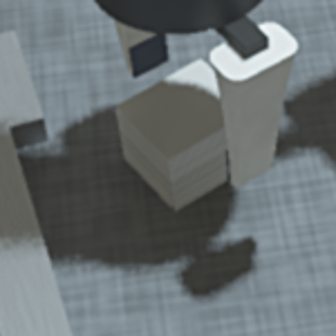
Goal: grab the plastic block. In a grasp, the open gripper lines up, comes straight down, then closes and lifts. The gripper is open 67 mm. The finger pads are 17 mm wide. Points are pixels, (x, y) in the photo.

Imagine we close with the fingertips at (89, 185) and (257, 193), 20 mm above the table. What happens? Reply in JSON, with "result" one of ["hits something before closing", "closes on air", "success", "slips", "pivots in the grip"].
{"result": "slips"}
